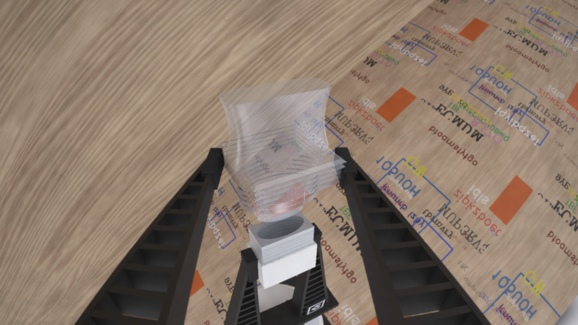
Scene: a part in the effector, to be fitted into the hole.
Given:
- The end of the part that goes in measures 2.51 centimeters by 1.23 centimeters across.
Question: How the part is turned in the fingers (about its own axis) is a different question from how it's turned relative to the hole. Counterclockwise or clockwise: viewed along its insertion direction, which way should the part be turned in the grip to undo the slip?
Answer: It should be turned clockwise in the grip.
